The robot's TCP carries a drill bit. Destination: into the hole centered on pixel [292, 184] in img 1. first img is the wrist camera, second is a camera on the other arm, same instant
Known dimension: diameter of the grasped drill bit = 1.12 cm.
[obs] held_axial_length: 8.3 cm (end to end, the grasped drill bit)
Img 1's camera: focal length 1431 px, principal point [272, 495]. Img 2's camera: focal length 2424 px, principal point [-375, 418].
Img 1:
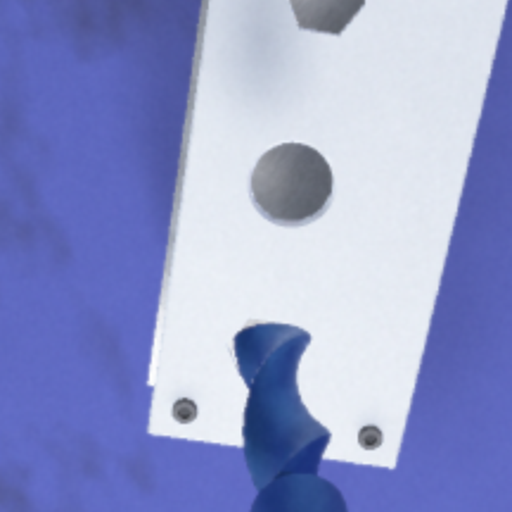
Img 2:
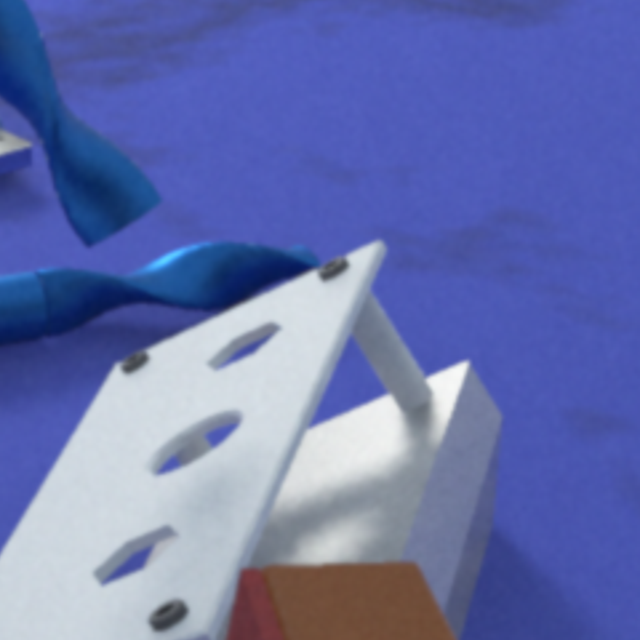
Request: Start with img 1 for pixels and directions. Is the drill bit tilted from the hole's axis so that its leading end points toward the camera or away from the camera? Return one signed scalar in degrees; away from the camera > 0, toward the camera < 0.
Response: -2
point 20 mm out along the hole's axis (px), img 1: [296, 228]
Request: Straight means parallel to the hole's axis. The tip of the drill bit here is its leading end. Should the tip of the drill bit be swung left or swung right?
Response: It should be swung right.
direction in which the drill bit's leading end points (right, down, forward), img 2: [0.59, 0.80, 0.11]
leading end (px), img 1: [272, 339]
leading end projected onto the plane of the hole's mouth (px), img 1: [269, 275]
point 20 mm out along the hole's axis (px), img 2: [105, 307]
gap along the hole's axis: 25 mm
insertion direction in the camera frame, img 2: [0.56, 0.81, 0.16]
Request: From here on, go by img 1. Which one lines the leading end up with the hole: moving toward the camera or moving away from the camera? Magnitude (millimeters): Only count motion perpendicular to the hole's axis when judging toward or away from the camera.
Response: 14 mm toward
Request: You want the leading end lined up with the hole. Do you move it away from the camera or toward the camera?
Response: toward
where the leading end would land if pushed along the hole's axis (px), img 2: [228, 385]
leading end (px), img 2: [124, 224]
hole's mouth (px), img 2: [193, 442]
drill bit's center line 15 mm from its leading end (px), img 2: [55, 125]
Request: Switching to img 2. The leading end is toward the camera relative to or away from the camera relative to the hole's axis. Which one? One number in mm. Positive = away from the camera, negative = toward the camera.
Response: 13
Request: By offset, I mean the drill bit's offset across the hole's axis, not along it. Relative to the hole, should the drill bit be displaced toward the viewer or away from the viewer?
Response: Toward the viewer
